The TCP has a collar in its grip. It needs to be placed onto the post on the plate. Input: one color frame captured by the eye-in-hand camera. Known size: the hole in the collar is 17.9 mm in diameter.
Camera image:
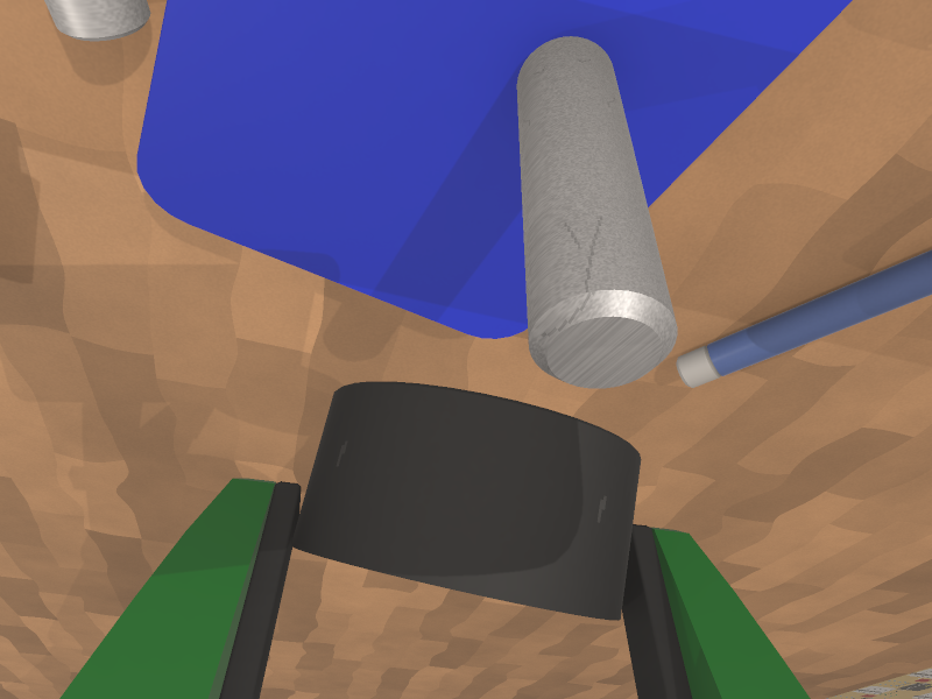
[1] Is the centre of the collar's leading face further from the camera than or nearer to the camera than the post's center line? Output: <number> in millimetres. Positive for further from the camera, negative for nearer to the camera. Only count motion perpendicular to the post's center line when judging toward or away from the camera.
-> 2
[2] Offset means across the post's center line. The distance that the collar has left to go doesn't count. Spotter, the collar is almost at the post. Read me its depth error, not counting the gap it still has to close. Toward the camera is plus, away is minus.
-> -2 mm
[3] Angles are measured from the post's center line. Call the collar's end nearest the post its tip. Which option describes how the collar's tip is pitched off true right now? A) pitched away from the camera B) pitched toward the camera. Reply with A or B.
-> B
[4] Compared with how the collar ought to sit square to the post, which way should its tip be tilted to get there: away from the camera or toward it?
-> Away from the camera
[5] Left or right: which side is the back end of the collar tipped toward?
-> Left
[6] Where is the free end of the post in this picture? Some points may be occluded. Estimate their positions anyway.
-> [603, 355]
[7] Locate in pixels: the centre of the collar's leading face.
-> [484, 430]
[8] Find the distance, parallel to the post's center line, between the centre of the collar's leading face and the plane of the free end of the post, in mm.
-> 7 mm
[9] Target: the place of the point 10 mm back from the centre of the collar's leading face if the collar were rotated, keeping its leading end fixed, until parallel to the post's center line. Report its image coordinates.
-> [483, 520]
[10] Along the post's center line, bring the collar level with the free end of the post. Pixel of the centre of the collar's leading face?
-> [485, 373]
